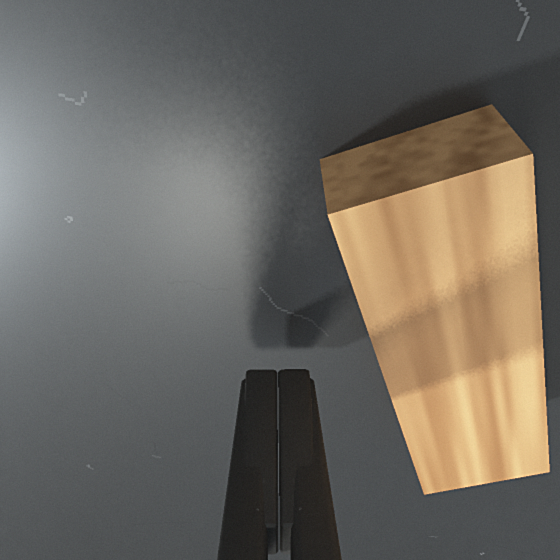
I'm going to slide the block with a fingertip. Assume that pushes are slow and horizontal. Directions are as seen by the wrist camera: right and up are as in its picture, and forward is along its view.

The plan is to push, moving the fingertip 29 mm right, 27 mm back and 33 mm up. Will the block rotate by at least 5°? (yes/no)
yes

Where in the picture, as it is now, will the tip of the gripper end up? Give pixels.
[435, 234]
